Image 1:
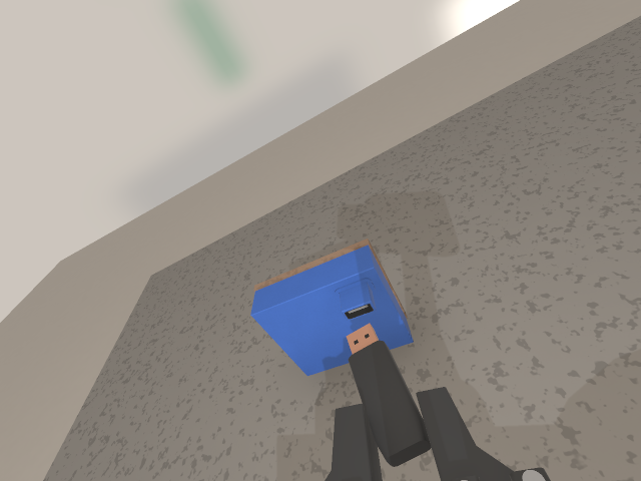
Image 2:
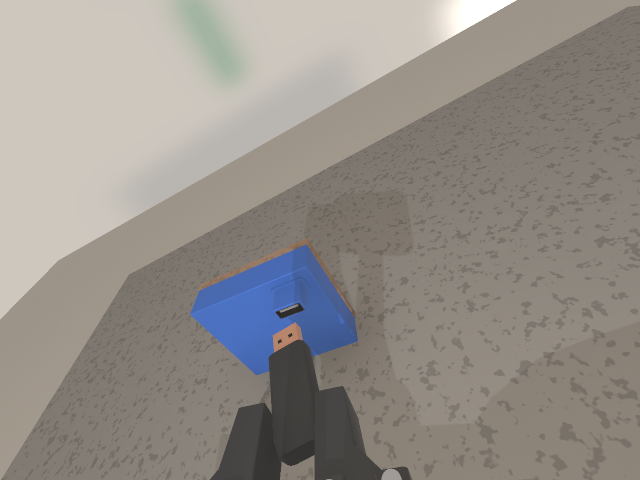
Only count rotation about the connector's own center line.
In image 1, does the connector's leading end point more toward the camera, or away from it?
Away
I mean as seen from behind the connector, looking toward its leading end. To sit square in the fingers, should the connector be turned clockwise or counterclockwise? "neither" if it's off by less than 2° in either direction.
Clockwise
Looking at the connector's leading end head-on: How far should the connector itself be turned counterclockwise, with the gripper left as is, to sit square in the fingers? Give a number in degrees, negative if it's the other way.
11
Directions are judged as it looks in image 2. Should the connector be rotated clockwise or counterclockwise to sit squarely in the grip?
Clockwise
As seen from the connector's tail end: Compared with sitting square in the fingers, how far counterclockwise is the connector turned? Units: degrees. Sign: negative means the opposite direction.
11
